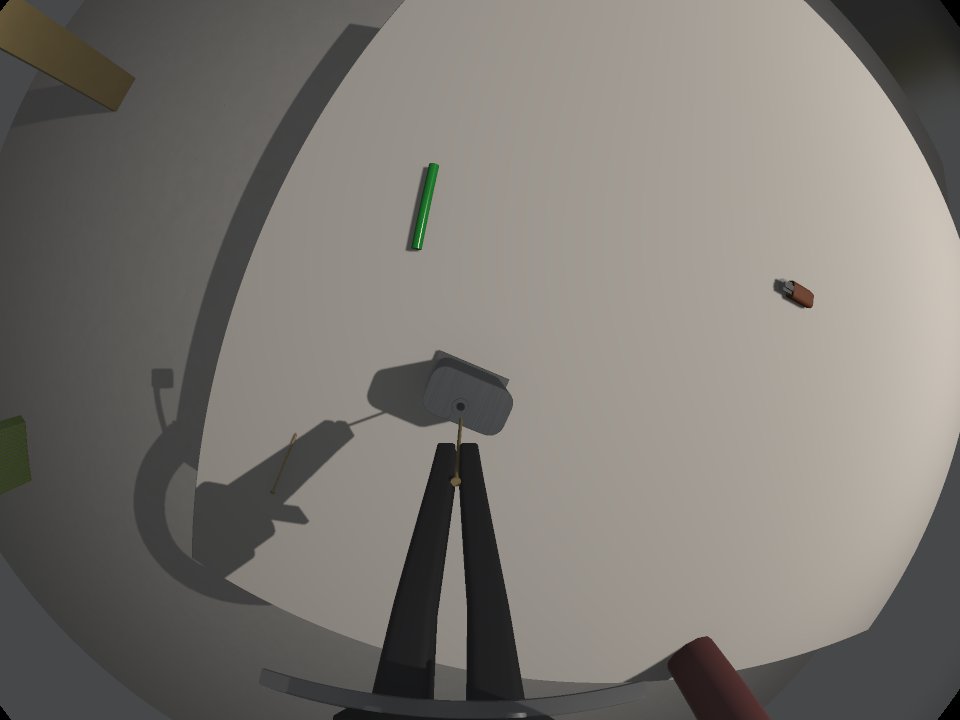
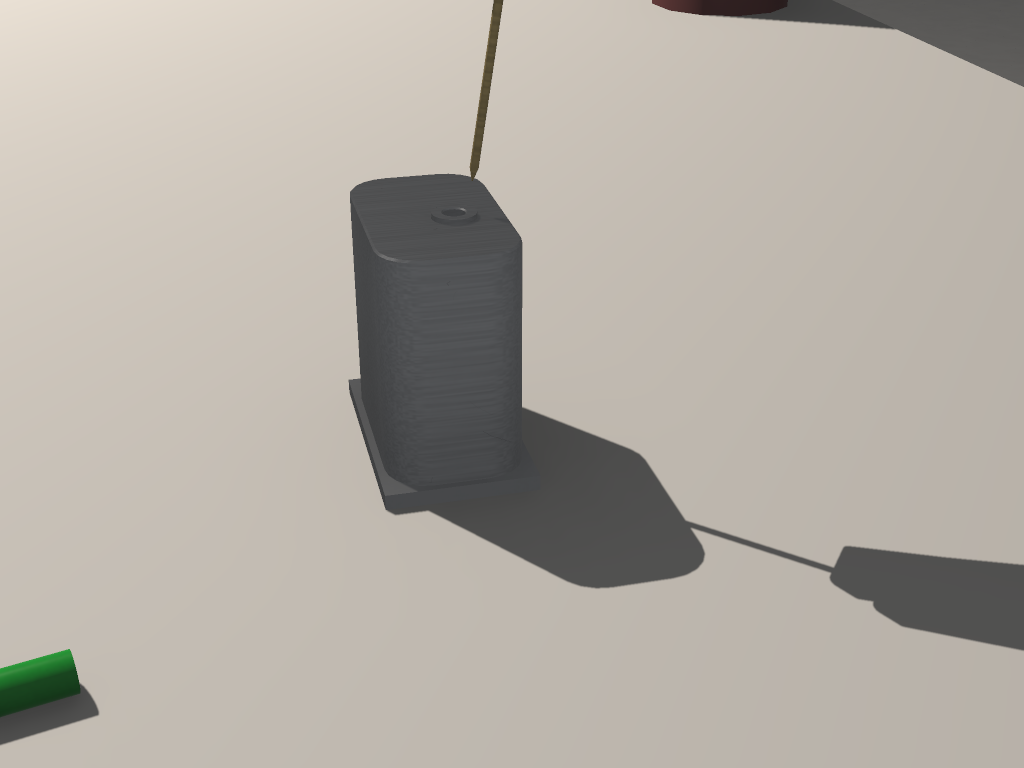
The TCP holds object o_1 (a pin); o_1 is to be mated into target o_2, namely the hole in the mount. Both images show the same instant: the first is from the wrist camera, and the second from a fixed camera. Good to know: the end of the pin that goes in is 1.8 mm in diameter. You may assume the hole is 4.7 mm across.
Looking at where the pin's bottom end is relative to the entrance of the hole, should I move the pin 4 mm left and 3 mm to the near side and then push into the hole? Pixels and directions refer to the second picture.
No. Tilt the pin's tail end 9 degrees left and 3 degrees to the near side, pivoting on its tip. Then make that move, and guide it straight in.
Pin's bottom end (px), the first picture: (461, 417)
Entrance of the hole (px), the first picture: (460, 406)
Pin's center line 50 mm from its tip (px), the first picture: (457, 465)
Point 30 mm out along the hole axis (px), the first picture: (461, 421)
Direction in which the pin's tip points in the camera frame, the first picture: [0.00, -0.26, 0.97]
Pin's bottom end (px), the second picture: (472, 180)
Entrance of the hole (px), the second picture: (454, 211)
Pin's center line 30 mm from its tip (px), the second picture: (494, 30)
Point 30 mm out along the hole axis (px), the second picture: (450, 62)
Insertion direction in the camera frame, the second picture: [0.00, 0.89, 0.45]
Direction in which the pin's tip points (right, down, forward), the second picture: [-0.15, 0.90, 0.40]
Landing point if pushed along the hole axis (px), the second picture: (472, 206)
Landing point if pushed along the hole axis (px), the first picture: (460, 414)
